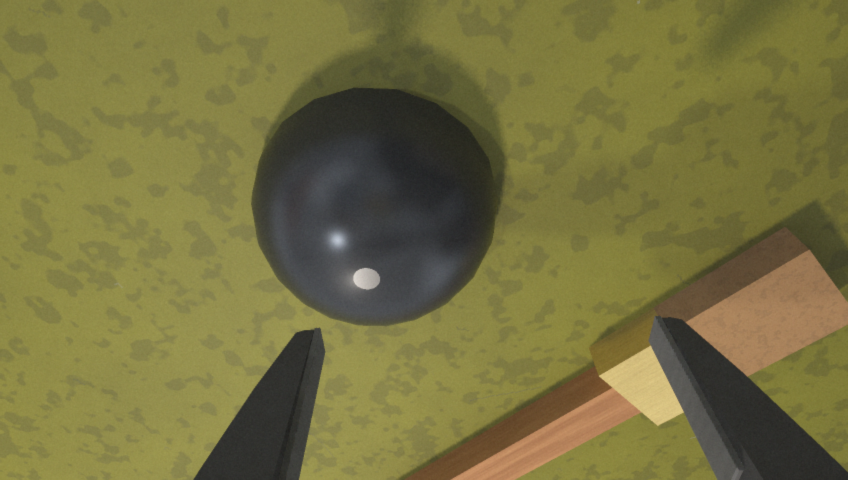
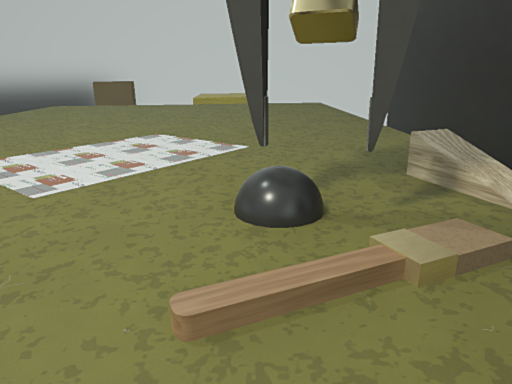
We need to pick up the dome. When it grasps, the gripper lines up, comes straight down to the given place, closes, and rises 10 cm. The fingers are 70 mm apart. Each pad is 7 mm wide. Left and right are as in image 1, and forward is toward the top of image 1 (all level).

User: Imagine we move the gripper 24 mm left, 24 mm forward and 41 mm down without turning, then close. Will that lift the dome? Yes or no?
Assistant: No

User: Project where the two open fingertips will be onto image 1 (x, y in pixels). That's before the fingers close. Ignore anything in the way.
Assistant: [241, 157] and [518, 146]

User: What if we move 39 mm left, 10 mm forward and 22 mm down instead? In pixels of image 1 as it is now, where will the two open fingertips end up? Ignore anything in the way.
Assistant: [171, 243] and [463, 231]

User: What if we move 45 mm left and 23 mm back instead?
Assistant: [143, 409] and [436, 399]

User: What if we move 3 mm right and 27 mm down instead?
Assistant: [350, 264] and [624, 253]

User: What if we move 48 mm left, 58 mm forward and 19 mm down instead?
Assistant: [45, 38] and [426, 20]

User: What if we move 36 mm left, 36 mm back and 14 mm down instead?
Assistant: [215, 399] and [470, 391]

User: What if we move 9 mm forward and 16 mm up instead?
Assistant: [304, 364] and [695, 351]

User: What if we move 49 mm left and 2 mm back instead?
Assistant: [98, 345] and [421, 333]
